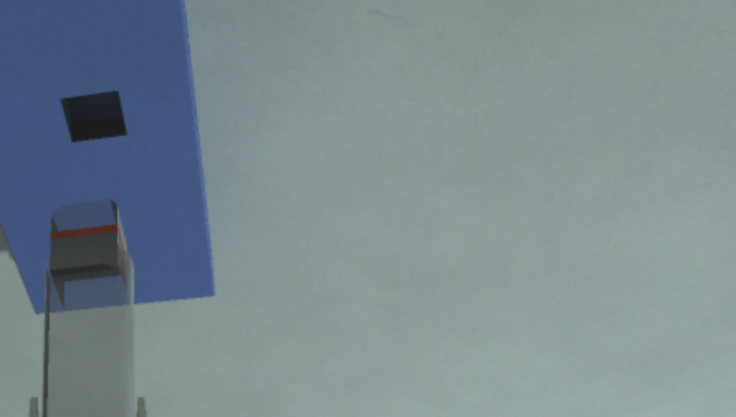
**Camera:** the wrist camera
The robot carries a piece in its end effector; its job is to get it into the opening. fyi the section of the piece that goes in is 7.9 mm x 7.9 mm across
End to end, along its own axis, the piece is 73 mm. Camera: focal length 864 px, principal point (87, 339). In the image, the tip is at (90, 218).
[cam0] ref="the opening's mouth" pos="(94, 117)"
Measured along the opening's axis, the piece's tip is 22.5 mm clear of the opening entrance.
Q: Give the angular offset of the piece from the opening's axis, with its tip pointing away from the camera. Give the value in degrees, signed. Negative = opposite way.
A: +1

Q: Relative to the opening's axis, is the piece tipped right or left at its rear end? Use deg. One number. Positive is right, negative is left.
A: 0

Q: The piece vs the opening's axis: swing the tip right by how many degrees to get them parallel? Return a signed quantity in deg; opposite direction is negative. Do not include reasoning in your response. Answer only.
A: 0

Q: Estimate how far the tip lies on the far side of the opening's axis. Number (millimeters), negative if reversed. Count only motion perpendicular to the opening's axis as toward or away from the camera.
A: -3.5

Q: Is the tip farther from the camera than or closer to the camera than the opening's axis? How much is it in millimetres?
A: Closer, 3.5 mm

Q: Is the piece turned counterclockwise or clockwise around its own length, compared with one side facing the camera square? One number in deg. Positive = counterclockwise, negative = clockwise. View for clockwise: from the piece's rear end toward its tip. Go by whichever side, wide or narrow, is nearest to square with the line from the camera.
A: +11

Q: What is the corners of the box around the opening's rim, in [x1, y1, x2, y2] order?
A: [60, 90, 127, 142]

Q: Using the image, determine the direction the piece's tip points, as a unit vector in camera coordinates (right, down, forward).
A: [0.01, -0.82, 0.57]

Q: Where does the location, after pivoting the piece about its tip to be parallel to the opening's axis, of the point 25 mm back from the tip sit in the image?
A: (87, 391)

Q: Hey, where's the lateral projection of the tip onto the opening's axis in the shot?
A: (92, 237)

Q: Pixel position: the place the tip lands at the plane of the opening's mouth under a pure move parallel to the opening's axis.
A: (92, 97)
